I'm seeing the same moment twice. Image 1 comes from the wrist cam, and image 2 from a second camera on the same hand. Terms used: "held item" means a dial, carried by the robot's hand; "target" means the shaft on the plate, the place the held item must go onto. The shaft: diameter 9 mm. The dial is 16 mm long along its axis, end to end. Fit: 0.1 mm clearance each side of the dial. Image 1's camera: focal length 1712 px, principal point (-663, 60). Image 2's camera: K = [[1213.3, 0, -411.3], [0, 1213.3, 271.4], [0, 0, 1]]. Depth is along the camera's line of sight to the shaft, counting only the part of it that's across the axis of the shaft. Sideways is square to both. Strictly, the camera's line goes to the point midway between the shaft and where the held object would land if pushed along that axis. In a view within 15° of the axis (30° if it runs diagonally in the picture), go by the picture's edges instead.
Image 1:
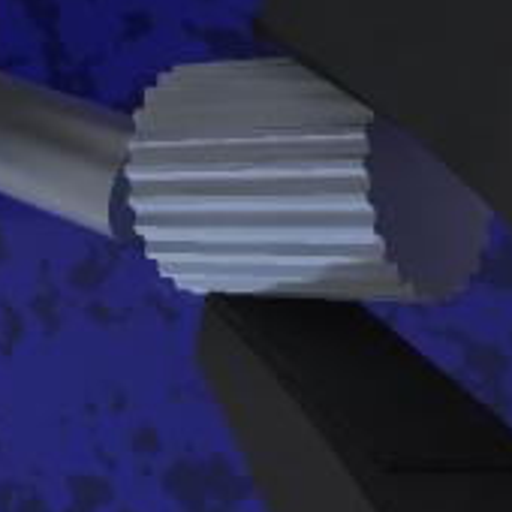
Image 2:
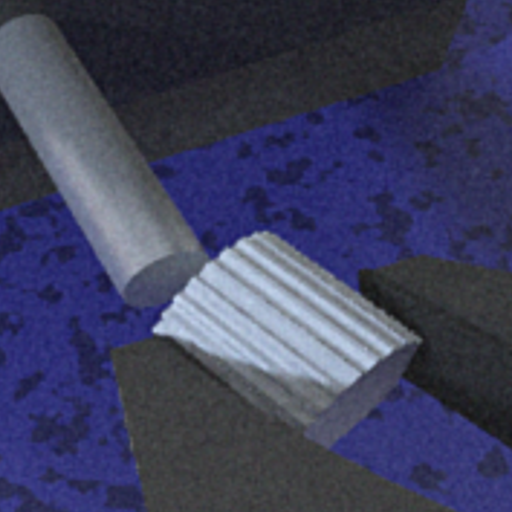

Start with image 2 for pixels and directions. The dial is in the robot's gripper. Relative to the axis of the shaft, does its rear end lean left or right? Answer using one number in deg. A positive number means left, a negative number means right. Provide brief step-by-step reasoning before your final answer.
Leading end at (211, 297)
10 mm back along its center line: (298, 364)
If it were straight, that would be at (264, 379)
The difference has a component of 37.7 px right
At about 11.76 px/mm, that's 37.7 / 11.76 = 3.2 mm
Its rear end leans asin(3.2 / 10) = 19° that way, so its leading end points left
Answer: -19
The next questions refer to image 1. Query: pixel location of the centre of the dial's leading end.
(194, 178)
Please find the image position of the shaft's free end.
(146, 185)
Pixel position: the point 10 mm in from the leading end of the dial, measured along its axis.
(338, 175)
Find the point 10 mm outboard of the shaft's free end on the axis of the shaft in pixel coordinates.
(278, 235)
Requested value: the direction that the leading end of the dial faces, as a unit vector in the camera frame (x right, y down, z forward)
[-0.53, 0.08, 0.84]
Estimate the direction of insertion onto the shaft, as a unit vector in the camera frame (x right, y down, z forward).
[-0.54, -0.28, 0.79]
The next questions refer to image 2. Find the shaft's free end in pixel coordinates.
(166, 279)
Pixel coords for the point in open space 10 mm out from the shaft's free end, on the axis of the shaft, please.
(215, 359)
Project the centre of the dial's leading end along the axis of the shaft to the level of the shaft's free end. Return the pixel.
(190, 265)
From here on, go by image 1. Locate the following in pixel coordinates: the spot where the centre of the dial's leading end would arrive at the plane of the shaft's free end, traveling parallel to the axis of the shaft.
(142, 159)
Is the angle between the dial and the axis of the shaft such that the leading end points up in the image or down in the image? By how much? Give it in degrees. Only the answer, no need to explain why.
20° down
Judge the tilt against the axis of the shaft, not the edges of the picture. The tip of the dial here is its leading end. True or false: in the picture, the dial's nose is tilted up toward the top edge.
False
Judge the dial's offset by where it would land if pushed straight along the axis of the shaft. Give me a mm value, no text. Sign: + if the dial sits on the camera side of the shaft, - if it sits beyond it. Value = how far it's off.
2.0
